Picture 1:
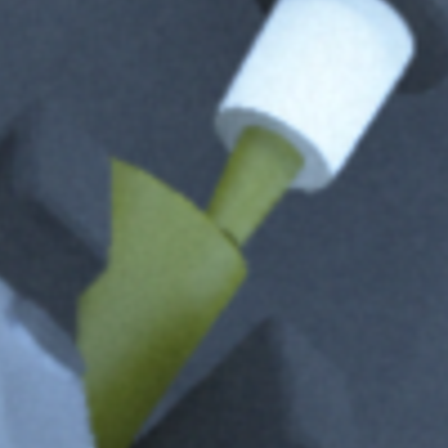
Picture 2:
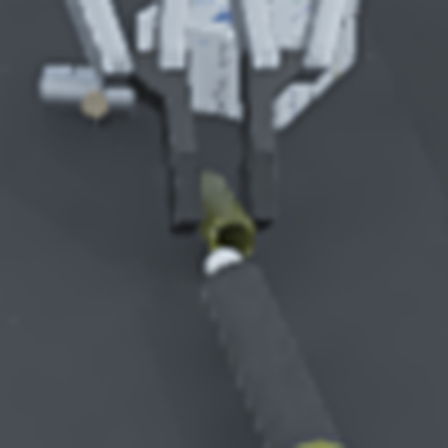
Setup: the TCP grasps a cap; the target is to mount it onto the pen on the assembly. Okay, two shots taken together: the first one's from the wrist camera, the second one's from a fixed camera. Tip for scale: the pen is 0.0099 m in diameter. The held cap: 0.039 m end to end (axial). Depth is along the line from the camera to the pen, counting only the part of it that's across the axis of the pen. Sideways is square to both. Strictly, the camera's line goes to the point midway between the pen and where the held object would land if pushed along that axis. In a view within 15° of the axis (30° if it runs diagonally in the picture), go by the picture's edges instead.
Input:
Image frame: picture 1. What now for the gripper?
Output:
Swing the cap's tail end 3° right and 8° to the near side, pivoting on its leading end. Move the cap 0.0039 m right and 0.0033 m to the far side. Then push it straight on.
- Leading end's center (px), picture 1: (162, 215)
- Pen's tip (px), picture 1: (219, 237)
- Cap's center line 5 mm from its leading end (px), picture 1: (119, 277)
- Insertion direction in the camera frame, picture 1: [0.49, -0.75, 0.44]
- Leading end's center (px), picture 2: (233, 239)
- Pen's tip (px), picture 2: (217, 251)
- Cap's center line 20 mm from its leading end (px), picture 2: (218, 215)
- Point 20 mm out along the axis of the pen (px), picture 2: (202, 217)
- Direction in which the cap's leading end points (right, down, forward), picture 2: [0.18, 0.23, -0.96]
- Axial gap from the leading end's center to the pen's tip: 0.0022 m
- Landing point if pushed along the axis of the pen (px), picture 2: (234, 243)
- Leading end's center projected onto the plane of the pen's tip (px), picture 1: (179, 188)
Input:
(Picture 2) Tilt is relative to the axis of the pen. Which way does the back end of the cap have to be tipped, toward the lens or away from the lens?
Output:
Toward the lens
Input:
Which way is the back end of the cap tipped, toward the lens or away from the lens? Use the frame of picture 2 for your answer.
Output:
Away from the lens
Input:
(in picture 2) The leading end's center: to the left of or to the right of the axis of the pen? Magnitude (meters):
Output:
Right, 0.0052 m
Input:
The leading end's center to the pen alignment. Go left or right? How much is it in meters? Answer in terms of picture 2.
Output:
Left, 0.0052 m
